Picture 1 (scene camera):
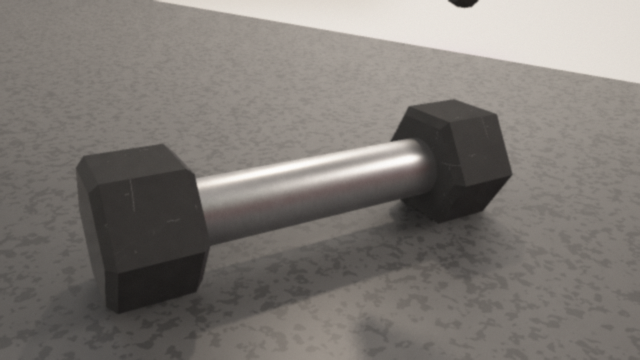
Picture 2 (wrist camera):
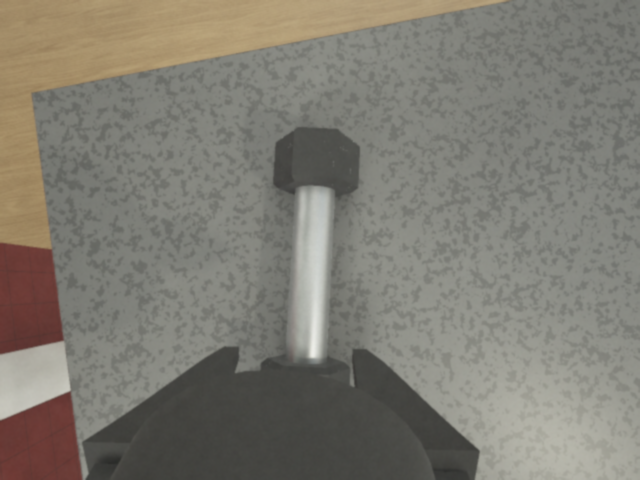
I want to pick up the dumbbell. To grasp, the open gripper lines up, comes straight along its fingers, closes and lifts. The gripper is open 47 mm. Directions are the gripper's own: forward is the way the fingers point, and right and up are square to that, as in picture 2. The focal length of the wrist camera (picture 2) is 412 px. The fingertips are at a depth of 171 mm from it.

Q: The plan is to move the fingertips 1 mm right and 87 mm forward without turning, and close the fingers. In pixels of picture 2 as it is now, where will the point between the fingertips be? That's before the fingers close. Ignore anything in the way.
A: [306, 270]

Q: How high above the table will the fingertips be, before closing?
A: 13 mm

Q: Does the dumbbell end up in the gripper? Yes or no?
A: Yes

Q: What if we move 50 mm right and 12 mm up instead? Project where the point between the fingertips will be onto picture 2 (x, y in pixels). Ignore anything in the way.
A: [420, 329]

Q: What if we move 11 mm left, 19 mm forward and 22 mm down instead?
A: [276, 368]

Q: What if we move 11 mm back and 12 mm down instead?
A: [293, 393]

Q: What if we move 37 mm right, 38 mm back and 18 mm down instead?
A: [397, 463]

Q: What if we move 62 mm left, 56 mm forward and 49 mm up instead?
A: [181, 203]

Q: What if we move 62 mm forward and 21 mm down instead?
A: [302, 322]

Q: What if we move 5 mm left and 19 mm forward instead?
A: [287, 328]

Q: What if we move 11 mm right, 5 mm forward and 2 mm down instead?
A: [322, 351]
